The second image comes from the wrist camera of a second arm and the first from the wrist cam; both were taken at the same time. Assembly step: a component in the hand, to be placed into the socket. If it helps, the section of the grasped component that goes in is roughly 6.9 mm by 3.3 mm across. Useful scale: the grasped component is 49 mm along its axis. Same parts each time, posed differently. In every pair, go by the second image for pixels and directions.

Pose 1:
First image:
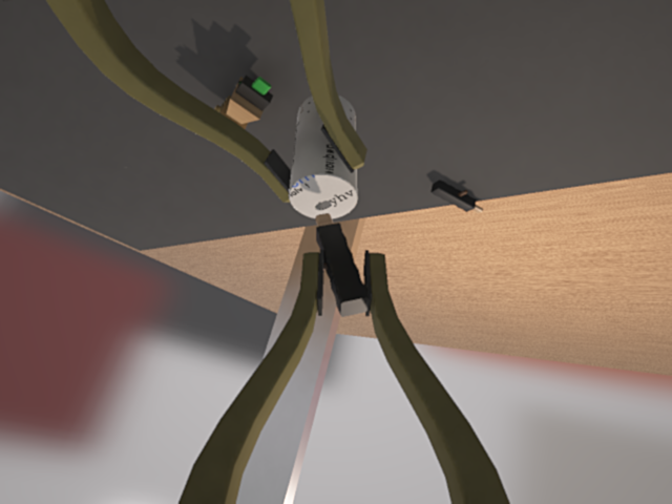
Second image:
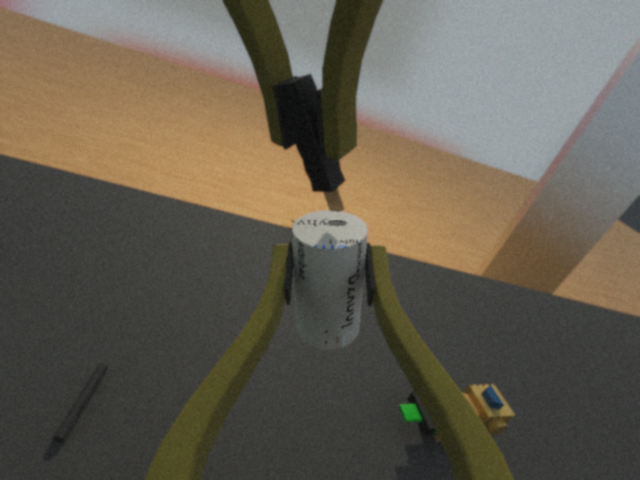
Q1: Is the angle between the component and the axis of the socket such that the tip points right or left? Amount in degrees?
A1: right, 18°

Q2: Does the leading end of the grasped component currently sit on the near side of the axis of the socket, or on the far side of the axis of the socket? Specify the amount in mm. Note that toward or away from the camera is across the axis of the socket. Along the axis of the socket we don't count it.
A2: 0.0 mm

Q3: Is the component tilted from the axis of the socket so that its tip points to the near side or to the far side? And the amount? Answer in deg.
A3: 0°

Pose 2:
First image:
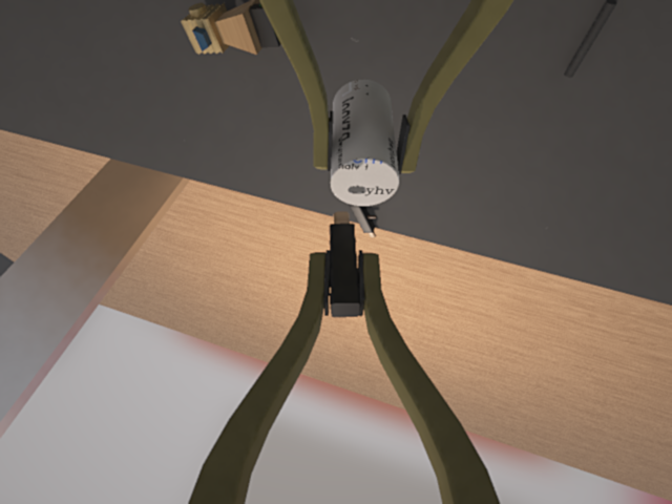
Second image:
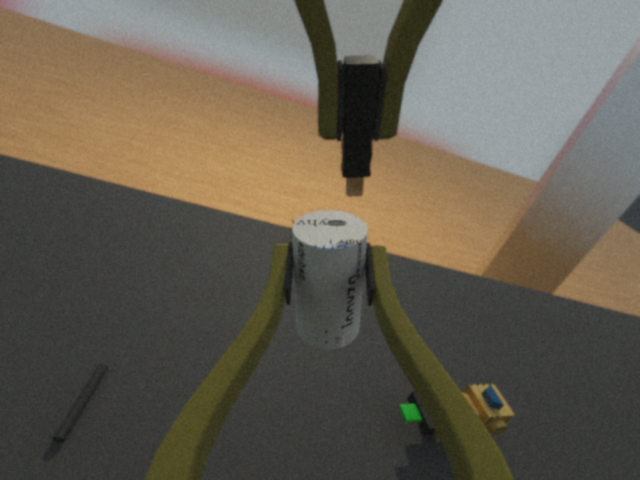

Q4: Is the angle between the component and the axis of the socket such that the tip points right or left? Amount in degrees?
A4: right, 1°

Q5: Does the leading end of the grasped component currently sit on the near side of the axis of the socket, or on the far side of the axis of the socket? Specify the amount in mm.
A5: far side, 4.5 mm

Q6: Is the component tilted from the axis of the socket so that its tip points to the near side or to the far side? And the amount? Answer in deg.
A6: far side, 9°

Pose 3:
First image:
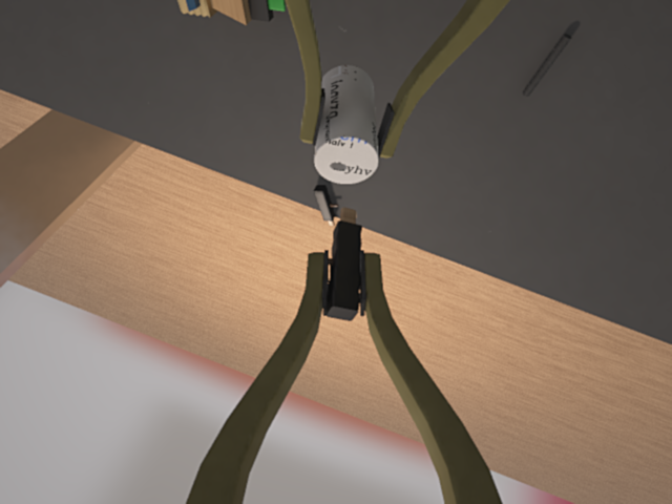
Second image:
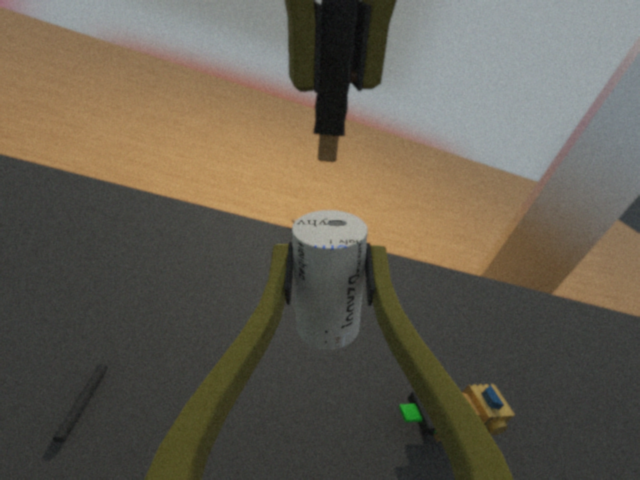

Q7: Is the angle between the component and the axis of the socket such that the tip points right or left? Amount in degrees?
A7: left, 4°

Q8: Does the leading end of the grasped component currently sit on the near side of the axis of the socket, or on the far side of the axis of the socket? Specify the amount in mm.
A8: near side, 1.7 mm

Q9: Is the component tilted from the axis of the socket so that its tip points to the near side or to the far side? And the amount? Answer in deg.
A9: far side, 2°

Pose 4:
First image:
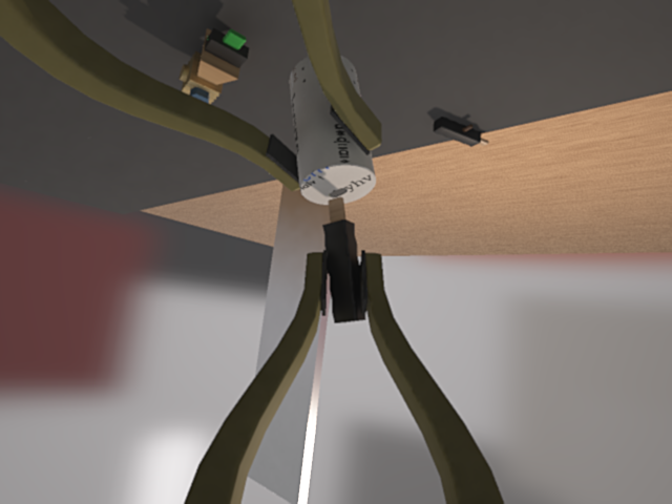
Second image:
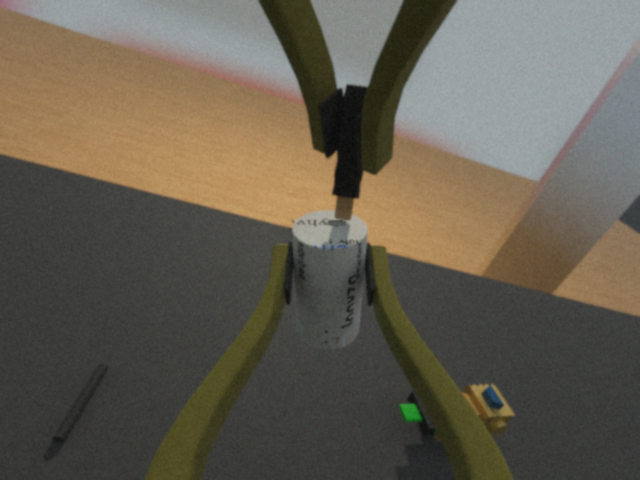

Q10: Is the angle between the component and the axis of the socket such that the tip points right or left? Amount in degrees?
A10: left, 5°

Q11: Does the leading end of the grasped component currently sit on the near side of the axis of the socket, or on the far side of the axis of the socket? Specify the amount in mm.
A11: far side, 1.1 mm

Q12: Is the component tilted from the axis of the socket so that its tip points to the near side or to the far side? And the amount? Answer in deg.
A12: near side, 7°

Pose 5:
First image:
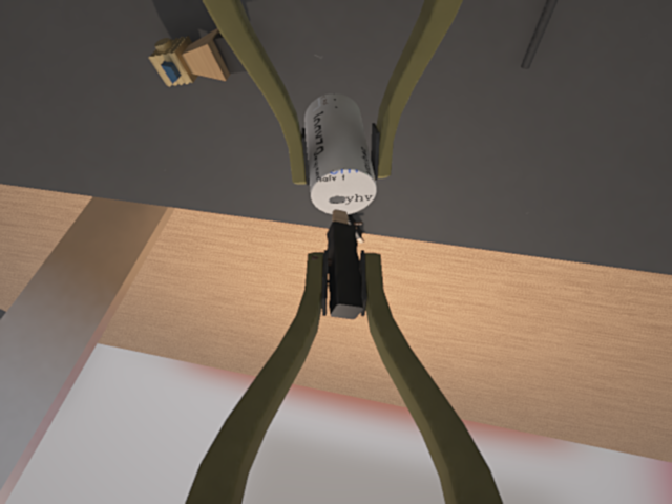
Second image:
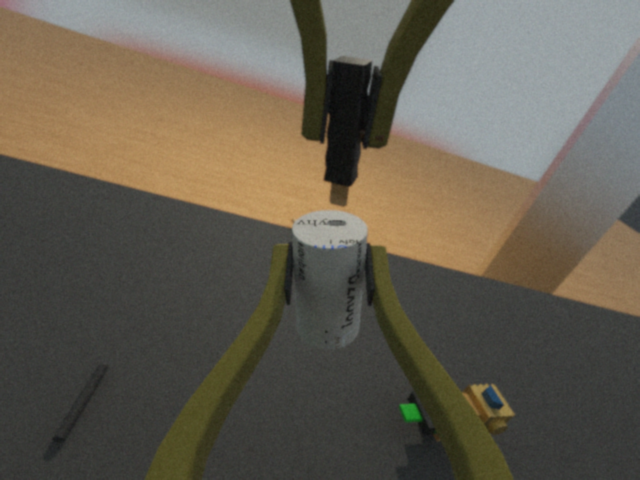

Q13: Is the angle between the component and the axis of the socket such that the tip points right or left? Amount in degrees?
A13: left, 3°

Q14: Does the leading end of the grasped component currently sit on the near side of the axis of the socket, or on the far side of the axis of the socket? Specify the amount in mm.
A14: near side, 3.6 mm

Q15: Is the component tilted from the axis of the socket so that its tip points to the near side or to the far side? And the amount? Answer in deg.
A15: far side, 5°

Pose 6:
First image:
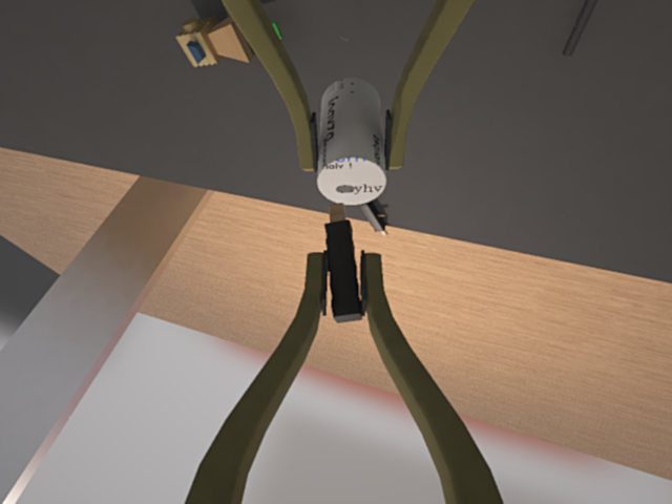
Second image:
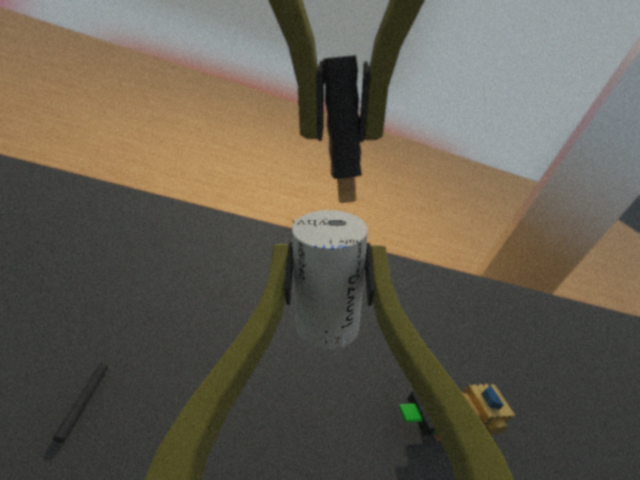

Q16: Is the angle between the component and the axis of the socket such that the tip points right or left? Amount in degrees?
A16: right, 6°

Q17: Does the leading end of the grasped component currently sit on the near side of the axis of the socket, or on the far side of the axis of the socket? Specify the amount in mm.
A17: near side, 1.7 mm

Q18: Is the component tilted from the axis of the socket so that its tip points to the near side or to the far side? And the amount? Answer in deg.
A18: near side, 6°
